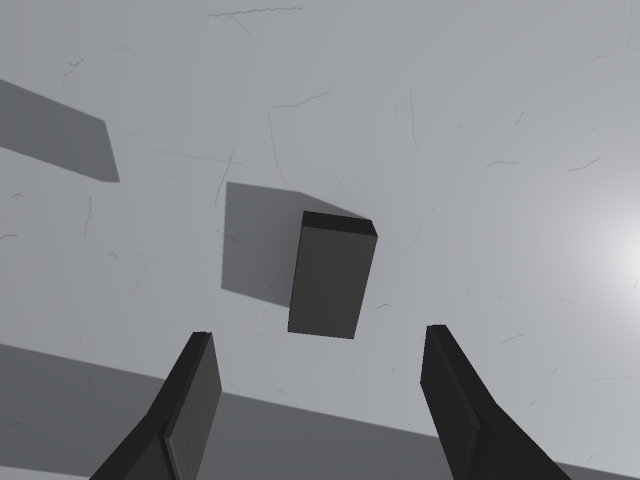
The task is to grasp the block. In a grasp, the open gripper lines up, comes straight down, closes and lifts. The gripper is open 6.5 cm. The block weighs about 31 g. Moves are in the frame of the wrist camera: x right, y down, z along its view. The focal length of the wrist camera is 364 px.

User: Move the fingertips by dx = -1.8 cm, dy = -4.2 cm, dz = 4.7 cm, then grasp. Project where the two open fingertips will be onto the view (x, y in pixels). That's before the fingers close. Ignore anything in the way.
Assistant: [207, 232] and [353, 228]

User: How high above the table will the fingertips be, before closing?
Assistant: 0.9 cm

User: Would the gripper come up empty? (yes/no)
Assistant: yes
